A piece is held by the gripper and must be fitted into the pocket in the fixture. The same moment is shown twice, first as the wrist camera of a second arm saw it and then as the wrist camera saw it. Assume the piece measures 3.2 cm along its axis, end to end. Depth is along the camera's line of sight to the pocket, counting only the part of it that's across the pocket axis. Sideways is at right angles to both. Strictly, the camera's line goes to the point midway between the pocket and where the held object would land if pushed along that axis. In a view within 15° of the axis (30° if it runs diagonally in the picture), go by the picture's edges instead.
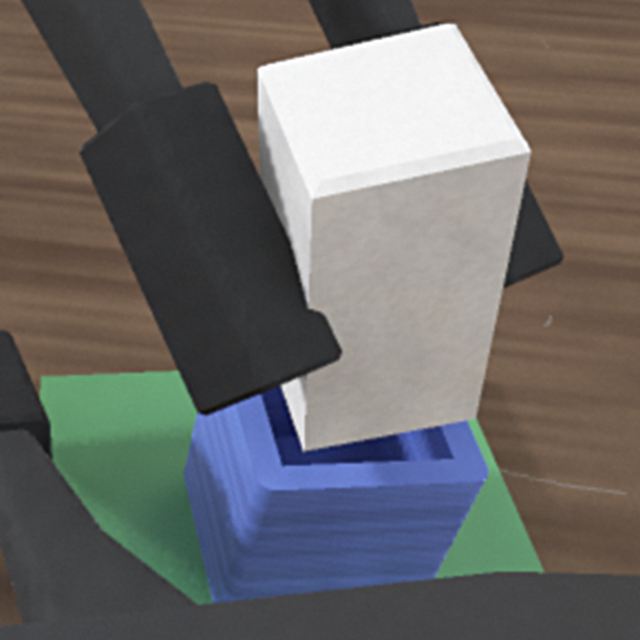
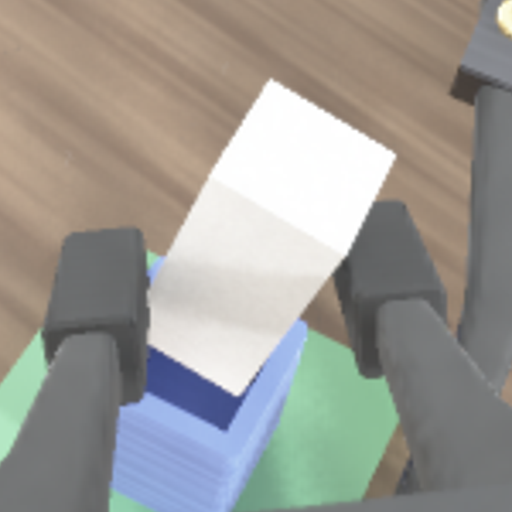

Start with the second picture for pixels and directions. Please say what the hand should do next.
Tilt the piece's rear end 12° to the left, pivoting on its leading end. Roll it 2° clockwise, as seen from its rear end. Shift the piece 1.5 mm toward the viewer. Then push it straight in.

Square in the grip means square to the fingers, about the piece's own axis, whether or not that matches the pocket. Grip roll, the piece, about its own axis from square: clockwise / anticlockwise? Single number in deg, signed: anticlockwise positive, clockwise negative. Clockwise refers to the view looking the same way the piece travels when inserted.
-30
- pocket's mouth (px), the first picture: x=345, y=397
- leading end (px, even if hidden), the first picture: x=362, y=375
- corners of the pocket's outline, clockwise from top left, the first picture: x=244, y=341, x=402, y=334, x=454, y=459, x=282, y=466
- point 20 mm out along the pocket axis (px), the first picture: x=401, y=238
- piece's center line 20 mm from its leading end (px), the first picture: x=376, y=220
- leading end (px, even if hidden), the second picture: x=207, y=319
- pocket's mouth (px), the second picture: x=197, y=351
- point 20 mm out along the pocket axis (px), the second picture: x=215, y=254
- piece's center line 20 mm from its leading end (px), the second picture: x=265, y=228
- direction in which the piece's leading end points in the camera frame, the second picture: [-0.34, 0.52, 0.78]
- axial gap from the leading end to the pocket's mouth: 4.8 mm
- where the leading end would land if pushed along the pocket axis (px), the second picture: x=202, y=341
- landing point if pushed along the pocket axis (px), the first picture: x=350, y=410
